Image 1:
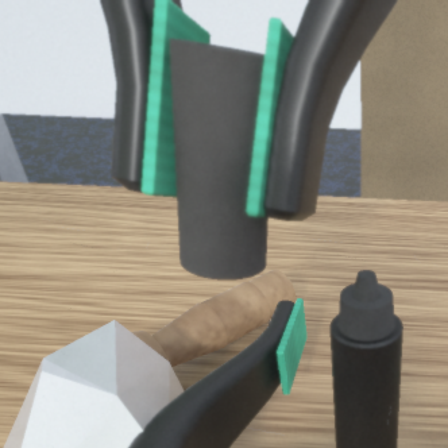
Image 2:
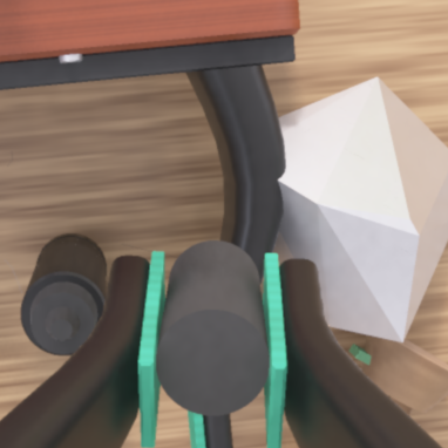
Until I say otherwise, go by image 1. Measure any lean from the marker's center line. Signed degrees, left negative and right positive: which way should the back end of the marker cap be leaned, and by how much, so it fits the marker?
-8°
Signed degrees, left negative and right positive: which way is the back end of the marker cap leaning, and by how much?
+8°
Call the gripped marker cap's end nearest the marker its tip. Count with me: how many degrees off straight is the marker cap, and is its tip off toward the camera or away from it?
4 degrees, toward the camera.
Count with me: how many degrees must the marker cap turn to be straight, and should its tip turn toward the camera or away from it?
4 degrees, away from the camera.
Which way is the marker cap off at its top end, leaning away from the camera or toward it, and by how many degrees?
Away from the camera, 4°
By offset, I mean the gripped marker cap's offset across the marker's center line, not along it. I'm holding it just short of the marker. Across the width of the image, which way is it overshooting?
To the left.
